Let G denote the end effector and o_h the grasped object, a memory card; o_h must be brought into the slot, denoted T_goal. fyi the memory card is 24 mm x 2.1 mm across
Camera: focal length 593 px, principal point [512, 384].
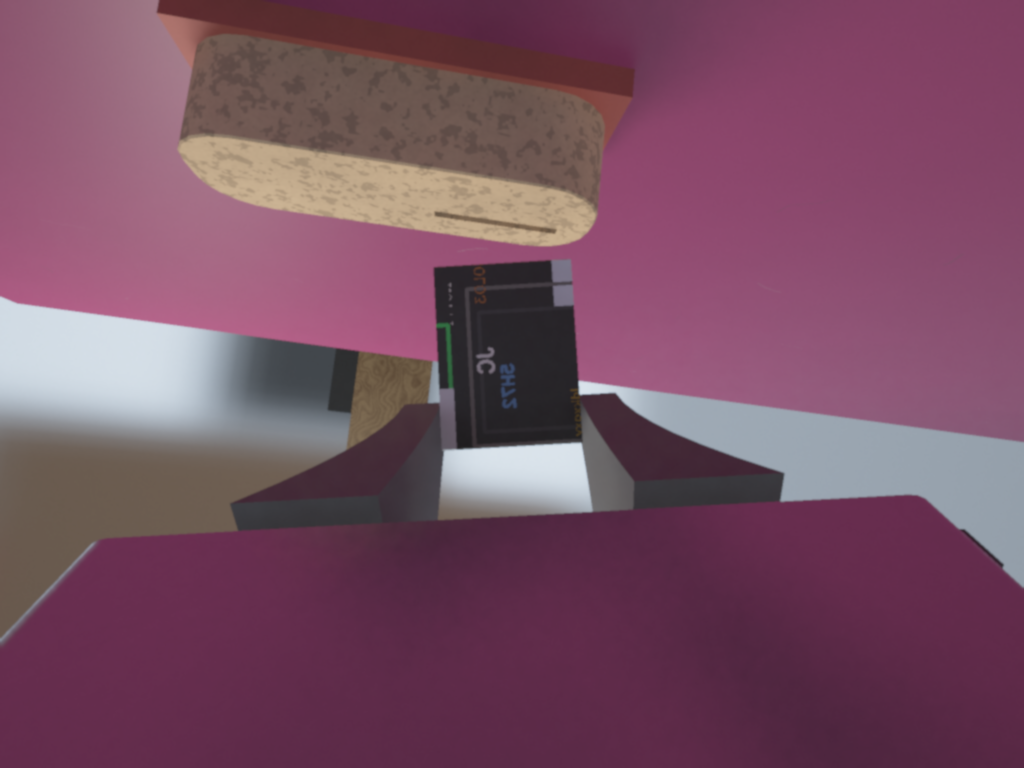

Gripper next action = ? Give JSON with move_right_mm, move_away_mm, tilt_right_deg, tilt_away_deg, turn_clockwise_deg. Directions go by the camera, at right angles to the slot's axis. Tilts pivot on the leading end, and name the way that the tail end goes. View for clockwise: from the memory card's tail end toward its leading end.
{"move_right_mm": -1.9, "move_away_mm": 12.2, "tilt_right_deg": -9, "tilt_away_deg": -2, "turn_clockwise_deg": 8}
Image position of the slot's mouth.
[496, 222]
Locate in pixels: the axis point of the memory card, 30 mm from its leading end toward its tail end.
[511, 435]
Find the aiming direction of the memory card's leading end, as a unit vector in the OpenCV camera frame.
[-0.06, -1.00, 0.08]
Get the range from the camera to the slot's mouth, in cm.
12.2 cm
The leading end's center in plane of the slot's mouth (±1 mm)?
no
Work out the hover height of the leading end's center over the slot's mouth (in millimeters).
12 mm
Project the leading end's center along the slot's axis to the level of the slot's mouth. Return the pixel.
[509, 197]
